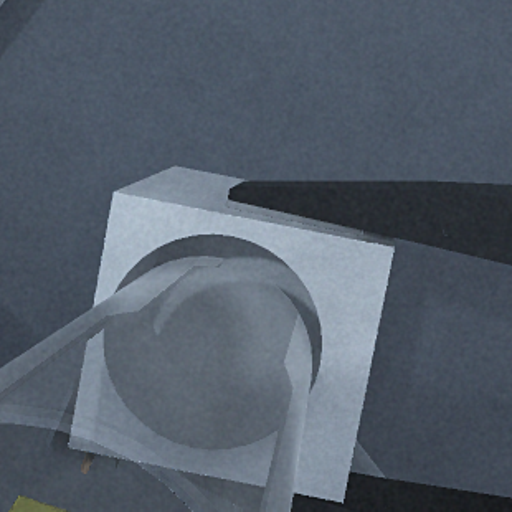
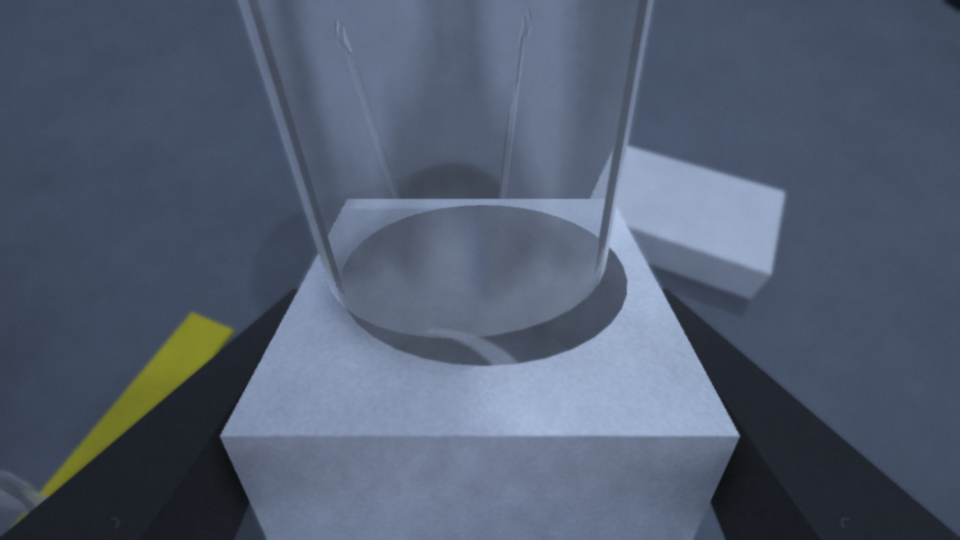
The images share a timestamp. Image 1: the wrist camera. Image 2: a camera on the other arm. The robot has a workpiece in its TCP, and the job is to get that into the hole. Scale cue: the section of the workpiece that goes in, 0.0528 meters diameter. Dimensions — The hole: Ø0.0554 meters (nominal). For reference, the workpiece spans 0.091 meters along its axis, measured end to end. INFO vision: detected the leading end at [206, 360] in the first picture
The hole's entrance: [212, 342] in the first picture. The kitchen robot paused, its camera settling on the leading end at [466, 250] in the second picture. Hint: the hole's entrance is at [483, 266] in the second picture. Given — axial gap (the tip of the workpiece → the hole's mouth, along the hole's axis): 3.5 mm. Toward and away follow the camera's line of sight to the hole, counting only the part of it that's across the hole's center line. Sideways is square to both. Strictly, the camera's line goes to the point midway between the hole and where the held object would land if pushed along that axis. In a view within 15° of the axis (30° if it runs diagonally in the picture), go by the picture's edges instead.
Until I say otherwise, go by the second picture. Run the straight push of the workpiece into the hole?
No. Tilt the workpiece's rear end 2.3° right, pivoting on its leading end. Shift the workpiece 3.3 mm right. Then slide it straight in.
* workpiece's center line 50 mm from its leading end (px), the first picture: [130, 477]
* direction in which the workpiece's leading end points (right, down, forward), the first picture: [0.05, -0.09, 0.99]
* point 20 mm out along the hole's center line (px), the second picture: [483, 170]
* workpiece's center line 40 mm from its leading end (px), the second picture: [451, 19]
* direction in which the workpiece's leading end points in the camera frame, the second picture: [0.04, 0.85, 0.52]
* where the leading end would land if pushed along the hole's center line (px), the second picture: [466, 265]
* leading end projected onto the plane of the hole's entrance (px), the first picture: [209, 355]
